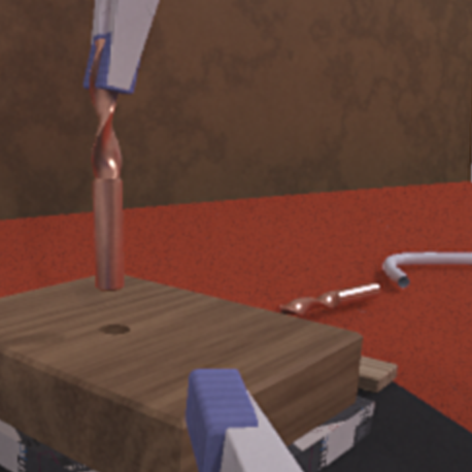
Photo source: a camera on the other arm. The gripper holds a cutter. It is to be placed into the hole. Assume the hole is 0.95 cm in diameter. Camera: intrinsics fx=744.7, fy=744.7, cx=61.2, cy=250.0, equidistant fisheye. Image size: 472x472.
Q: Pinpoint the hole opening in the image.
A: (114, 329)
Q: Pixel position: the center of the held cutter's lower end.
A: (110, 288)
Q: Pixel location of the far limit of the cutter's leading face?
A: (110, 286)
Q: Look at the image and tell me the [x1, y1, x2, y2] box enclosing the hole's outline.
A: [98, 324, 130, 334]
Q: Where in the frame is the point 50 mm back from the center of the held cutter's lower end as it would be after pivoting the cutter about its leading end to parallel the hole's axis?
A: (109, 112)
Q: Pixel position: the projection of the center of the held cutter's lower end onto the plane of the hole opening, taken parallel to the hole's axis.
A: (109, 332)
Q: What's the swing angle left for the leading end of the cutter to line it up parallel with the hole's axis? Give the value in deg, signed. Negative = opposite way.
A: 1
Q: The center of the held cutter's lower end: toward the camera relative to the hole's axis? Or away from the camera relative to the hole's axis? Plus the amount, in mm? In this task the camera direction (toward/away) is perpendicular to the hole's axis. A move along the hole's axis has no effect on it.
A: Toward, 2.4 mm
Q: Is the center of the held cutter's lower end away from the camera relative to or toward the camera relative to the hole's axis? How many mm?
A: Toward, 2.4 mm
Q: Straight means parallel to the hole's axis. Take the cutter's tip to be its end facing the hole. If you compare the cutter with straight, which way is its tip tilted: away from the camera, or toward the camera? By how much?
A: Toward the camera, 3 degrees
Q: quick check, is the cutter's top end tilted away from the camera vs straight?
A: yes
